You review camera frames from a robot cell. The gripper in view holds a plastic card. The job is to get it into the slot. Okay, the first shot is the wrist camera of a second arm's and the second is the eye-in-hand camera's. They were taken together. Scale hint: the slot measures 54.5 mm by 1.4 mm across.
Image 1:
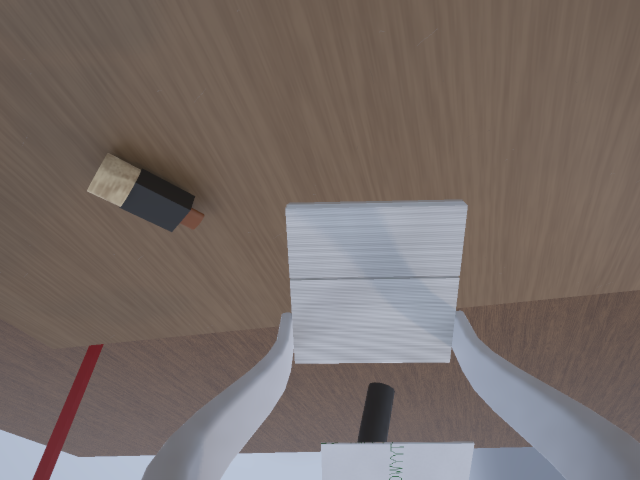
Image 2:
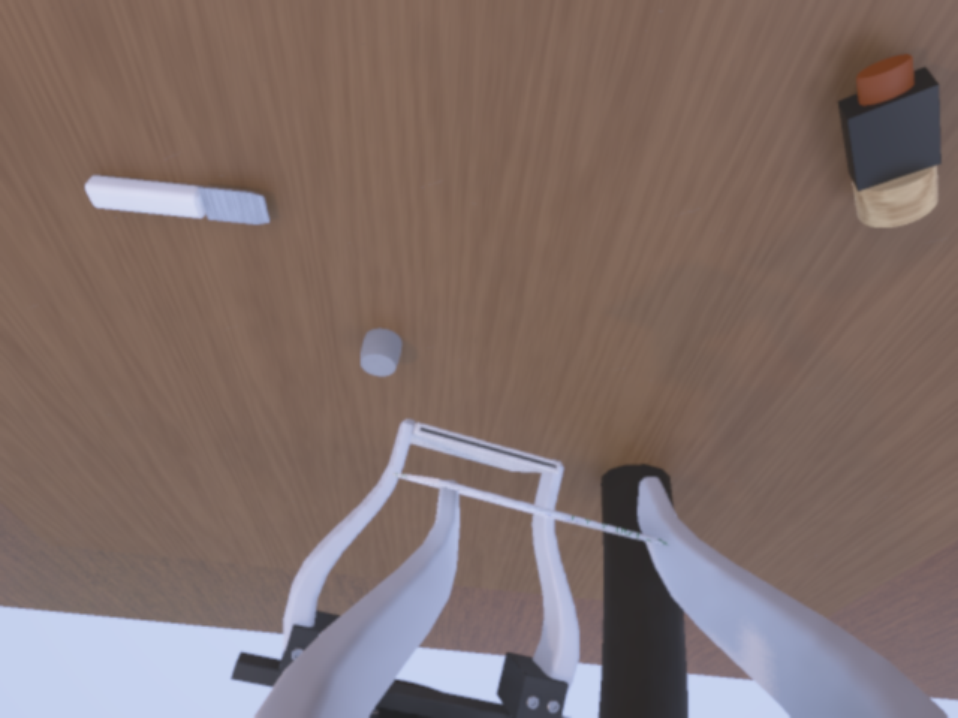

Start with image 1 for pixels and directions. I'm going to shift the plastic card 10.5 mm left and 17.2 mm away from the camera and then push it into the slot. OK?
Yes. It's already straight, so go ahead.
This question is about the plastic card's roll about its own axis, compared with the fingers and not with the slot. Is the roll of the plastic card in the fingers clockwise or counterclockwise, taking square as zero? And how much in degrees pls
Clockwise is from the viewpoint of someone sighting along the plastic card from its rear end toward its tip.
16° clockwise
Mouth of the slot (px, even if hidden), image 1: (371, 360)
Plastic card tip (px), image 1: (397, 442)
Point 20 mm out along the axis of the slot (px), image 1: (370, 401)
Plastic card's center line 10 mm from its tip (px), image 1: (395, 462)
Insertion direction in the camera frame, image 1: [-0.03, -0.92, -0.39]
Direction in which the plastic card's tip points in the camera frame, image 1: [-0.03, -0.92, -0.39]
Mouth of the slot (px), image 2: (489, 448)
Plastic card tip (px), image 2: (470, 495)
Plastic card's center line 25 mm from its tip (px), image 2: (489, 499)
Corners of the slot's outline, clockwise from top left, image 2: (423, 427), (555, 464), (554, 468), (421, 431)
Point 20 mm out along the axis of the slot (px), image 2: (504, 446)
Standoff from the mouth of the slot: 21.2 mm
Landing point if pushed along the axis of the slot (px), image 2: (457, 492)
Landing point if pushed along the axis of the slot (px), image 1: (400, 396)
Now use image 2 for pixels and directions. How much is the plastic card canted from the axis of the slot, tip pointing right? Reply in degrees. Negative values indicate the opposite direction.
0
